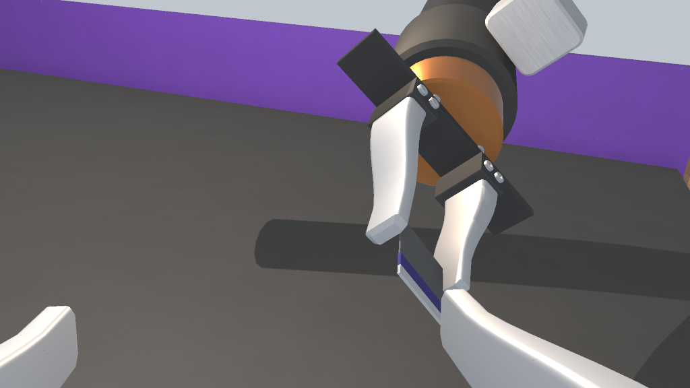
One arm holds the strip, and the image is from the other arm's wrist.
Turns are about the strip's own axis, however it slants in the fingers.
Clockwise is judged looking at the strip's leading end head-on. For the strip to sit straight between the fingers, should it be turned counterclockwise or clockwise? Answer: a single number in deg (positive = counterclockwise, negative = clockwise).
+8.3
